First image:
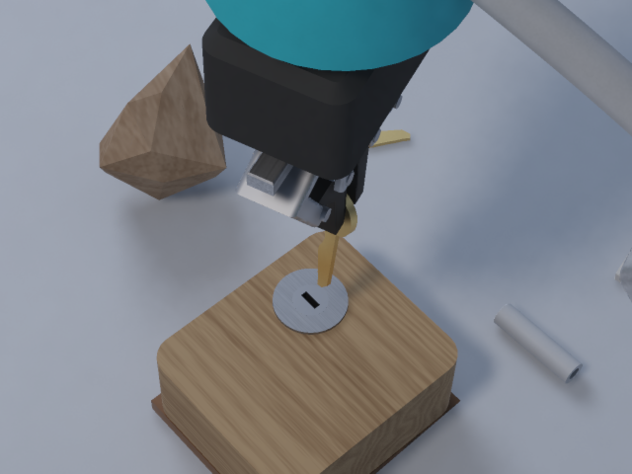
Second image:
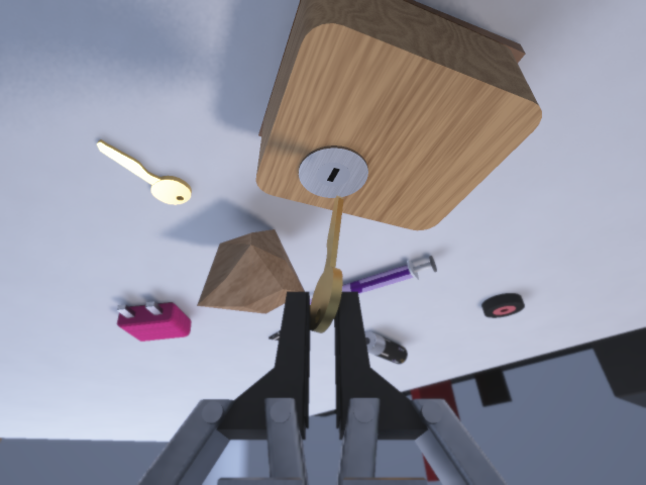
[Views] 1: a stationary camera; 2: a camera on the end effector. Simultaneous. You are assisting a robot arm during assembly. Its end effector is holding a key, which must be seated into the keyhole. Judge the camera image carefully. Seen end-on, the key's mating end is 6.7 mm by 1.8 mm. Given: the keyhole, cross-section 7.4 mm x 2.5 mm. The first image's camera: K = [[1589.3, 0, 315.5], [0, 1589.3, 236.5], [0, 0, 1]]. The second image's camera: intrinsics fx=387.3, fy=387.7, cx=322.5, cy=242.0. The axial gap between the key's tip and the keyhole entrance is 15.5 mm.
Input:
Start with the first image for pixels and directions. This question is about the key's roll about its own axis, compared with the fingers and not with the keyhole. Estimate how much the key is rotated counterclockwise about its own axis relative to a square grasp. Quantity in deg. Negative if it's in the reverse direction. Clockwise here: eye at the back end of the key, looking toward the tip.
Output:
-21
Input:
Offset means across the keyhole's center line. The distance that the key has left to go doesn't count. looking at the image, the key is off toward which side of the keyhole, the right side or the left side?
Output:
the right side
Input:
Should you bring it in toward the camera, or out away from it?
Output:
Out away from it
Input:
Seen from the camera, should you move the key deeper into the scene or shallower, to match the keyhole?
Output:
Deeper
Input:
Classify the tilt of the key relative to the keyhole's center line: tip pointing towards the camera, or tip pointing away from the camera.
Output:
towards
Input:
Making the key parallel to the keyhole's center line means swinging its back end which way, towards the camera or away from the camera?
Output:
towards
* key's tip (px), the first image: [321, 284]
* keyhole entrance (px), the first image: [310, 300]
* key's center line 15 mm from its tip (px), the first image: [325, 256]
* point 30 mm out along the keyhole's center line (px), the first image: [311, 252]
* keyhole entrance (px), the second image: [333, 174]
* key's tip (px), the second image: [338, 197]
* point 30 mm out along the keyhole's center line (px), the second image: [334, 239]
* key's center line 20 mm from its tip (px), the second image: [332, 244]
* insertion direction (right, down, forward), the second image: [0.00, -0.82, 0.57]
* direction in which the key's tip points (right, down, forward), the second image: [0.12, -0.80, 0.59]
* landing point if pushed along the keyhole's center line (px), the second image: [337, 166]
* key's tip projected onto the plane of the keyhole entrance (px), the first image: [320, 308]
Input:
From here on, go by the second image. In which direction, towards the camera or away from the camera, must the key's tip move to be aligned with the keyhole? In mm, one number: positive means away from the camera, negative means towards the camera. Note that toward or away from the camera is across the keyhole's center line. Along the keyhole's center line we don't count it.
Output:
+4.4
